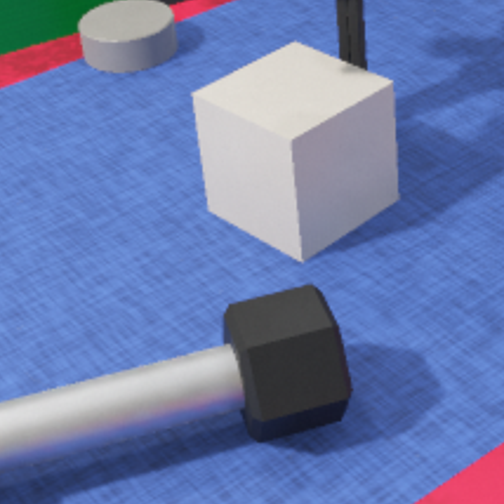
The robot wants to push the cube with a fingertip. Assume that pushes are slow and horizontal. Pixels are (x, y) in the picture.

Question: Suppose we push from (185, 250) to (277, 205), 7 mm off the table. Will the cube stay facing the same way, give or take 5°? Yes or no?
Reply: Yes
